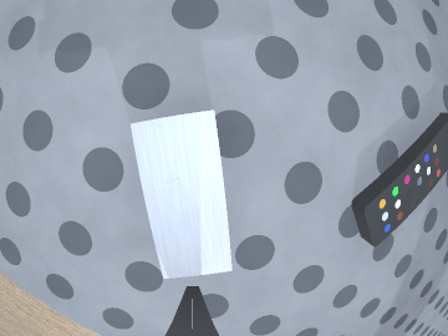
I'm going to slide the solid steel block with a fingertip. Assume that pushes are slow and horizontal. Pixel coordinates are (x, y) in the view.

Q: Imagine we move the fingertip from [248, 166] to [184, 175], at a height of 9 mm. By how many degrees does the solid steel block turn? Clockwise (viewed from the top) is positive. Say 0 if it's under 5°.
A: -20
